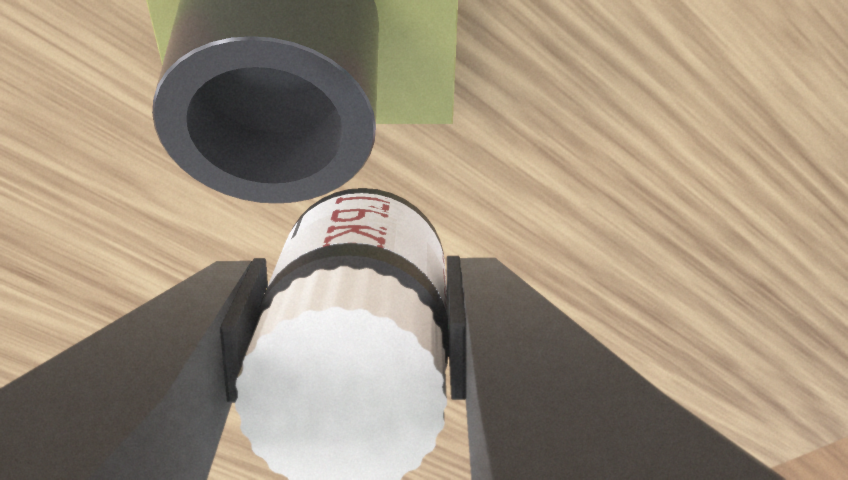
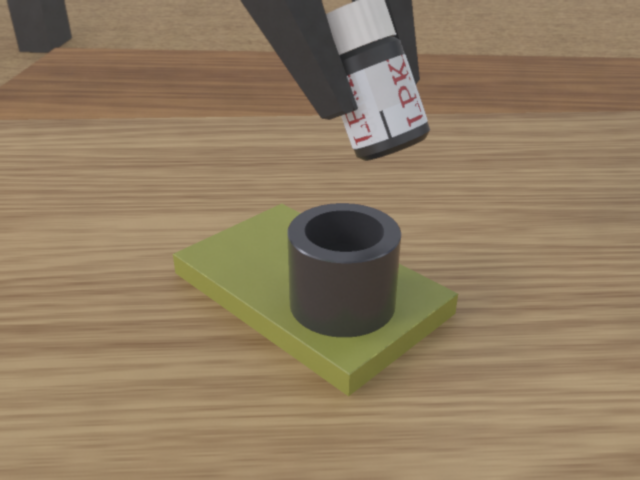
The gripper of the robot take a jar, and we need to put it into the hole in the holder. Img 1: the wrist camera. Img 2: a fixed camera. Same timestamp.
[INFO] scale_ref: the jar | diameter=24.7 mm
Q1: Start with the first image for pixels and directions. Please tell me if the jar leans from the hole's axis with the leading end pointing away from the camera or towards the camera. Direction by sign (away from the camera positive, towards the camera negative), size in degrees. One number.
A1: 29

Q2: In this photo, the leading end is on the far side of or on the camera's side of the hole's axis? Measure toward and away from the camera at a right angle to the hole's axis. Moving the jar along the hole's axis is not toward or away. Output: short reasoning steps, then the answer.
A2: The first image: leading end at (365, 260), hole at (265, 128)
The second image: leading end at (394, 149), hole at (344, 230)
Let g be the gap along the axis, d the offset away from the first image's camera, and s the offset to the right in the first image
s ≈ 17.9 mm
In the first image it looks 17.7 mm out along the axis: 0.68 g + 0.73 d - 0.06 s = 17.7
In the second image it looks 26.1 mm out along the axis: 0.85 g - 0.4 d + 0.33 s = 26.1
Solving: g = 24.9 mm, d = 2.5 mm
Answer: Far side

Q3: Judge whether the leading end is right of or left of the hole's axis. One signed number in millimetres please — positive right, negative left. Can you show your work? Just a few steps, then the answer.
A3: Leading end at (365, 260), hole at (265, 128)
Gap along the axis ≈ 24.9 mm
Pushed straight in, it lands at (369, 150)
Its miss has a component of 105.3 px right
Scale that way ≈ 5.9 px/mm
Offset = 105.3 / 5.9 = 17.8 mm
Answer: 17.8

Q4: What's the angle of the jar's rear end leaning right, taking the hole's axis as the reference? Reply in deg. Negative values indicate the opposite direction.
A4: -5
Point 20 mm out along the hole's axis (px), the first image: (252, 215)
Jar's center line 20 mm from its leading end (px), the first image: (356, 313)
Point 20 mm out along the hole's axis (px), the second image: (345, 175)
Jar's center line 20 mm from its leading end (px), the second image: (373, 88)
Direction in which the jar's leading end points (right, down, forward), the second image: [0.35, 0.92, 0.19]
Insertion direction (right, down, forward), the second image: [0.00, 0.84, 0.53]
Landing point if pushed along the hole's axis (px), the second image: (390, 216)
